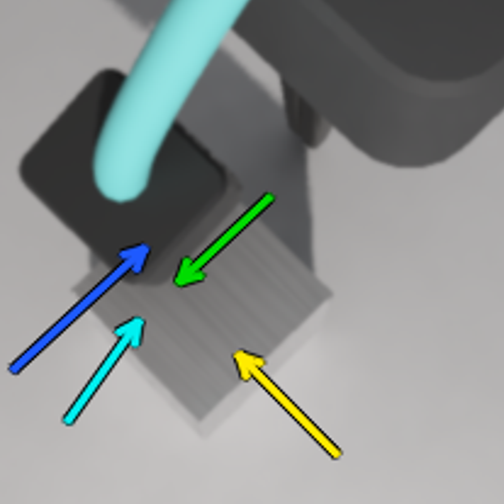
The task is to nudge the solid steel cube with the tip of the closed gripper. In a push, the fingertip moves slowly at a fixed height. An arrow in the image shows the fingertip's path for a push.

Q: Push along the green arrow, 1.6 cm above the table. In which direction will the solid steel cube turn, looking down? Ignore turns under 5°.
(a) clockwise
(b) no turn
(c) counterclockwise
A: c
